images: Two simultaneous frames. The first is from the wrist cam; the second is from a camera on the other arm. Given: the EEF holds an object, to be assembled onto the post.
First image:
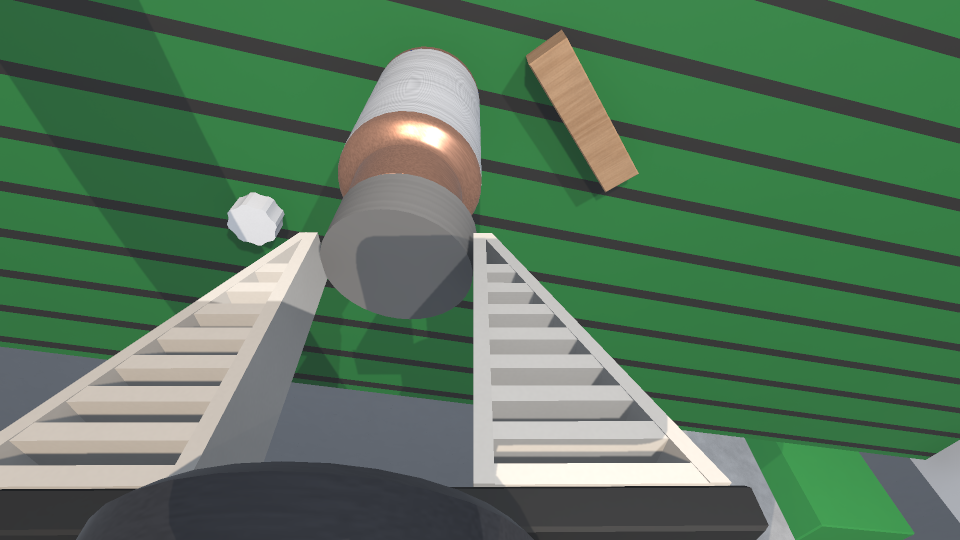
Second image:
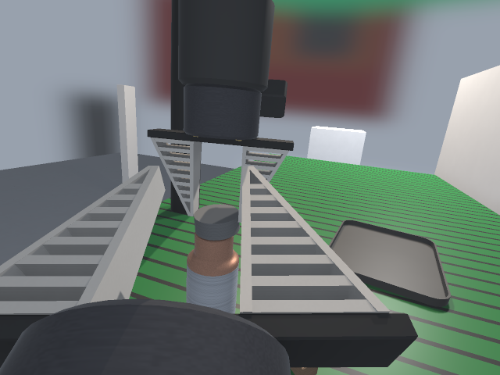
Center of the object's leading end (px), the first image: [407, 232]
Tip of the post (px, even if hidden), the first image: [400, 228]
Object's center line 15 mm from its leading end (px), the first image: [397, 268]
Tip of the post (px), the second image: [214, 232]
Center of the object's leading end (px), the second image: [217, 228]
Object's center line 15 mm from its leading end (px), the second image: [216, 213]
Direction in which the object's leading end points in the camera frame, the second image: [0.01, 0.94, 0.35]
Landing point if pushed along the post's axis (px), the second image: [217, 232]
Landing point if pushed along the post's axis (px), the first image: [408, 225]
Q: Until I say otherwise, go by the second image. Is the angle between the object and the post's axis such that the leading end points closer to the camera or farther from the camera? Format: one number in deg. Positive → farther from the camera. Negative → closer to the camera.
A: 4
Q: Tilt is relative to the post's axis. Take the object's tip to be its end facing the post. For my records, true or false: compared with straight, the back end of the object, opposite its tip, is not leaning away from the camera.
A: True
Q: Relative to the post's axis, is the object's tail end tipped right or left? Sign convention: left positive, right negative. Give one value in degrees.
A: 5
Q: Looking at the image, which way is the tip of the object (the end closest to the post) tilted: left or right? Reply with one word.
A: right
